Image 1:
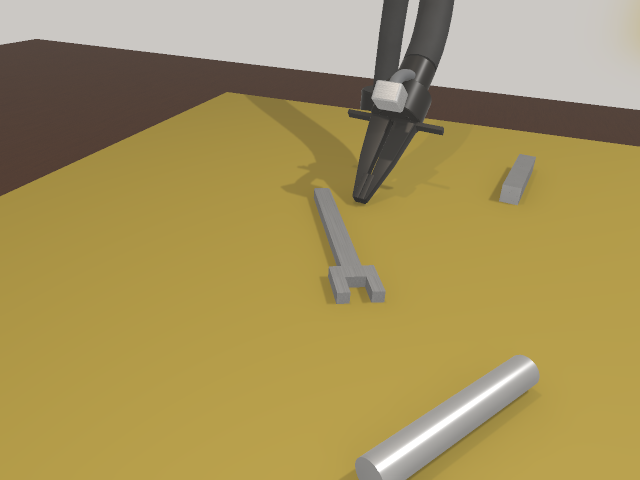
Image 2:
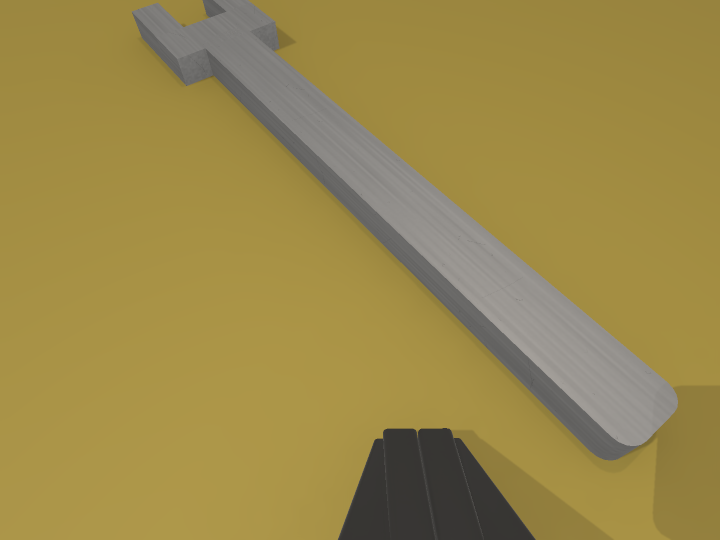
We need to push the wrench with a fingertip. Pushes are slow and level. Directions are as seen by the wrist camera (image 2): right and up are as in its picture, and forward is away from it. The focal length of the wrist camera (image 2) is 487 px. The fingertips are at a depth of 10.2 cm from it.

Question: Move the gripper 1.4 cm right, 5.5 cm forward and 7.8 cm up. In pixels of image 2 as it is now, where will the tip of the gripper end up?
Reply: (439, 146)

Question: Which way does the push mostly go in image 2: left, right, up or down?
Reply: up

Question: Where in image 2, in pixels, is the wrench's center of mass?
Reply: (317, 132)

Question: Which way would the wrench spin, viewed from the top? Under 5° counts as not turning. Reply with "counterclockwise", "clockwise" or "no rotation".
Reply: counterclockwise

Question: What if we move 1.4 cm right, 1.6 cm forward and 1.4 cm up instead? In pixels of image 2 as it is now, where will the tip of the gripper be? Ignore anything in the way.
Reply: (465, 369)

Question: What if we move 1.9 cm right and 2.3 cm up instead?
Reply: (507, 345)

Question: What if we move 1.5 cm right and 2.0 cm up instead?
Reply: (490, 358)
